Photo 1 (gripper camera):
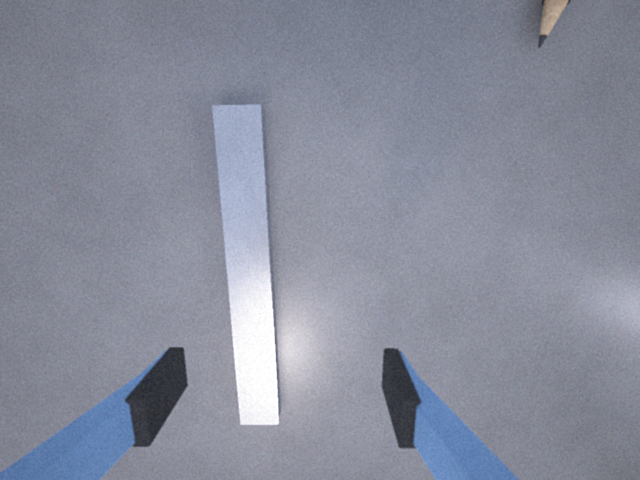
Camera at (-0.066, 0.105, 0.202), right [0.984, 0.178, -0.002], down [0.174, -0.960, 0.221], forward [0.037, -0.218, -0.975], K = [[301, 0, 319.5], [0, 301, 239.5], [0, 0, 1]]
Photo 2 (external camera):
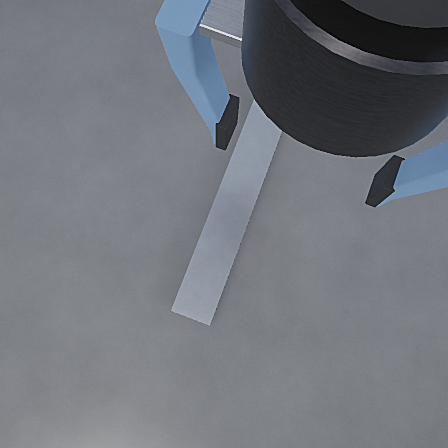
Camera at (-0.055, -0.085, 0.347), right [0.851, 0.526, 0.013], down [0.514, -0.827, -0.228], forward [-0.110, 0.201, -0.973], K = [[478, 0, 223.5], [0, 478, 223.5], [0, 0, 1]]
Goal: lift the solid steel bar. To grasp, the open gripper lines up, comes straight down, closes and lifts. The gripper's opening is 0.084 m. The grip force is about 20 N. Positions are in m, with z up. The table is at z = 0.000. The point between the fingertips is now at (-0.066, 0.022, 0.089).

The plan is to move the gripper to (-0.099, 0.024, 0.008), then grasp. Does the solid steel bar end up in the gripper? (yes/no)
yes
